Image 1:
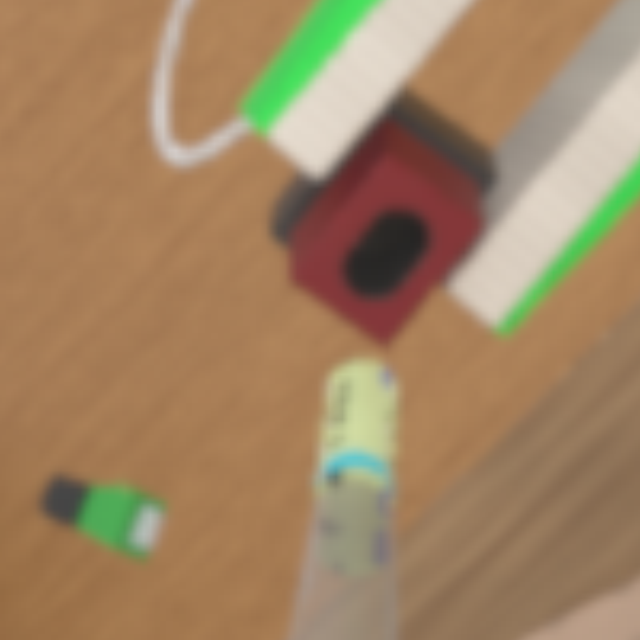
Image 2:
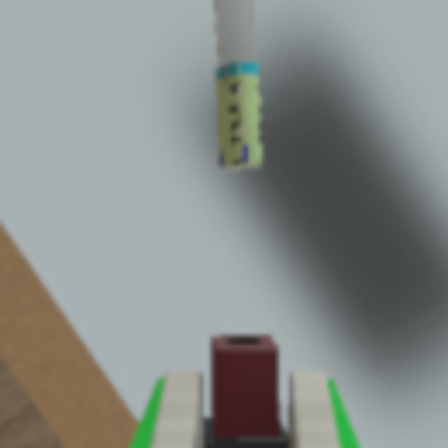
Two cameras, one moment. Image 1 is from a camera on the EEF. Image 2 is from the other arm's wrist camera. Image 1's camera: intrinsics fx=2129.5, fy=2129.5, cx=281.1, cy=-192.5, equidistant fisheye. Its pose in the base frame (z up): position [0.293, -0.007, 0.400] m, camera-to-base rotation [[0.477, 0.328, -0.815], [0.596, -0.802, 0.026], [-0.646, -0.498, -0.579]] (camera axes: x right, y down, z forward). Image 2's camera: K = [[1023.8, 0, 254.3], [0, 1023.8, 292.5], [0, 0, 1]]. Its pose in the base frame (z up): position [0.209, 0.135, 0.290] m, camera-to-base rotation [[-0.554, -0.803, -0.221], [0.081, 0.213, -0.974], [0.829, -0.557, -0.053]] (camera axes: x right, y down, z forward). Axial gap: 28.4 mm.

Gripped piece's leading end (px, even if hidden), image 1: (362, 409)
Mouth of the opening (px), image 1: (386, 254)
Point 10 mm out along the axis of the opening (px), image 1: (388, 290)
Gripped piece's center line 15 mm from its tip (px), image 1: (354, 510)
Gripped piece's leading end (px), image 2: (240, 167)
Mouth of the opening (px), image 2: (243, 340)
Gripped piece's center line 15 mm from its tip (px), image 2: (236, 76)
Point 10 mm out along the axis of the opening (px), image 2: (243, 280)
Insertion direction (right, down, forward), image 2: [0.00, 0.99, 0.11]
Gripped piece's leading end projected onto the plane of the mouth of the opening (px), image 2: (241, 337)
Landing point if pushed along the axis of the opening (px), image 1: (360, 290)

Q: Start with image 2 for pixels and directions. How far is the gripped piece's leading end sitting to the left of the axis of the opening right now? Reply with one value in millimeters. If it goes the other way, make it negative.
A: 0.4

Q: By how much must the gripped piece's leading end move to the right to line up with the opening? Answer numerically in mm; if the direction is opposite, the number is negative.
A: 0.4

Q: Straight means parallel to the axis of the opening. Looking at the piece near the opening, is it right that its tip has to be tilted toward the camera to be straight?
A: No

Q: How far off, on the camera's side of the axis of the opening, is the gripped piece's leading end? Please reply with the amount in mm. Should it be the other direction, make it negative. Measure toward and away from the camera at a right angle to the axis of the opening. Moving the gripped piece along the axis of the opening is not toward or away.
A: -3.8

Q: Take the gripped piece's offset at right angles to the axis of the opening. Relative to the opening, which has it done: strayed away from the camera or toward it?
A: away

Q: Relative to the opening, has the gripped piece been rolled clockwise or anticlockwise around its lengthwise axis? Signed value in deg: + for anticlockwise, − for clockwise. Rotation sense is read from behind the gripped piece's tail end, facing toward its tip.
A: 37

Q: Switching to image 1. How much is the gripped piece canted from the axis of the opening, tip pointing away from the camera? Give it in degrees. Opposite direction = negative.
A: -5

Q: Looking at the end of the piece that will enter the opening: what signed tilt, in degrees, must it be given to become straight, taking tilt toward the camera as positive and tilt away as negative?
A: -5°

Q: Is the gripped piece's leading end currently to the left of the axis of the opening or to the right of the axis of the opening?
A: Left

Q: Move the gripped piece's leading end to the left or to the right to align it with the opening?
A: Right
